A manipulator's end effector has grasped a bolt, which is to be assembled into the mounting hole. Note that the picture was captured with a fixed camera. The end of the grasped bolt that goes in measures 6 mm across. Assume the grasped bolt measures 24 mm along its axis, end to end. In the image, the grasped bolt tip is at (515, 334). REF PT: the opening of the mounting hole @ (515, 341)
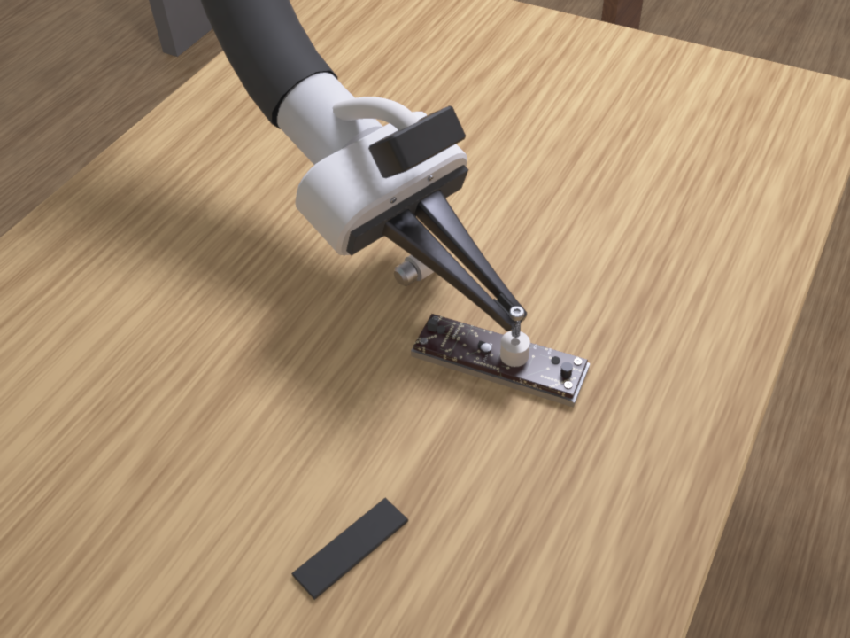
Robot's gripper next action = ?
It's lined up and straight, so push it straight in.

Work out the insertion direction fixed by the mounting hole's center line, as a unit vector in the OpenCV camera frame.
[0.03, 0.67, 0.74]

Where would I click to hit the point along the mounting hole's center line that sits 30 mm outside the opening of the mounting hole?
(517, 311)

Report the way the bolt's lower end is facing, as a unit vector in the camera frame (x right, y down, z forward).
[0.04, 0.66, 0.75]

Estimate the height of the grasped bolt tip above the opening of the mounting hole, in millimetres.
7.1

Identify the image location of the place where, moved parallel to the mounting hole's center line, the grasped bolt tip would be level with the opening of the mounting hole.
(515, 341)
